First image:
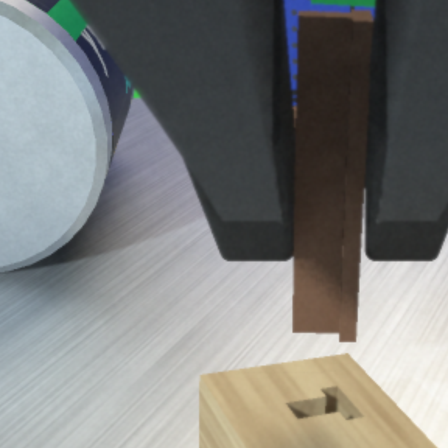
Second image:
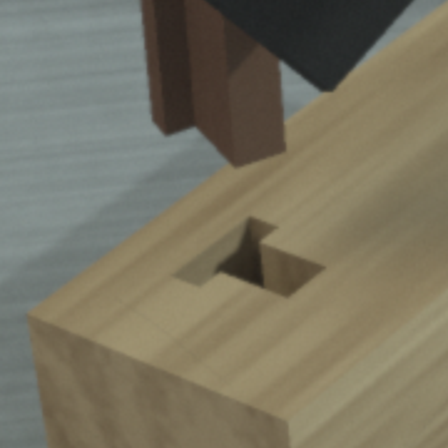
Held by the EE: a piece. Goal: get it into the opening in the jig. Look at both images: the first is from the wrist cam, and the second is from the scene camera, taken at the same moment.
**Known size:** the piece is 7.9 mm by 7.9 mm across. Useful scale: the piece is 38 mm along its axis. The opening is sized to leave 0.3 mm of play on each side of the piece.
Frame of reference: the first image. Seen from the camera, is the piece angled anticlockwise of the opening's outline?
No
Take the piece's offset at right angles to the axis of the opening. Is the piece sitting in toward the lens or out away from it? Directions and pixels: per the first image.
out
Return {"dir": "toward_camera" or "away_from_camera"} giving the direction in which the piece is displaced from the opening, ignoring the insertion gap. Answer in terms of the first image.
{"dir": "away_from_camera"}
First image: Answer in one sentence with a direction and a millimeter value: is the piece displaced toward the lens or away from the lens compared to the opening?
It is displaced 0.9 mm away from the lens.
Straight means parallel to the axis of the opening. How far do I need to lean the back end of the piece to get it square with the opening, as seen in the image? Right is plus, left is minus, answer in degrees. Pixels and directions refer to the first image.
2°
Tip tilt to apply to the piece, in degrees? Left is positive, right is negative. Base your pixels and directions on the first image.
+2°
